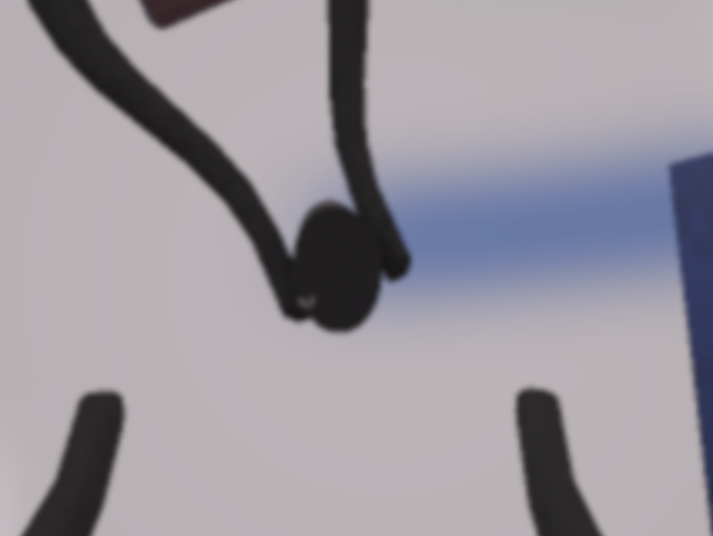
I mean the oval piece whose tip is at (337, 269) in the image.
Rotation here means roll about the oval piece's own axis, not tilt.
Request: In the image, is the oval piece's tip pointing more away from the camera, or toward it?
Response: Toward
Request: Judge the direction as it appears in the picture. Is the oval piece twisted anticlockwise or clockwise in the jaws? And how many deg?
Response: 20° clockwise
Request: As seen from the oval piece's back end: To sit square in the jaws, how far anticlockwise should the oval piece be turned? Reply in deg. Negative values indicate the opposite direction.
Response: -20
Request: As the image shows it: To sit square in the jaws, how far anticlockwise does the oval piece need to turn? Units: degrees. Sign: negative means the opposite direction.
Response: 20
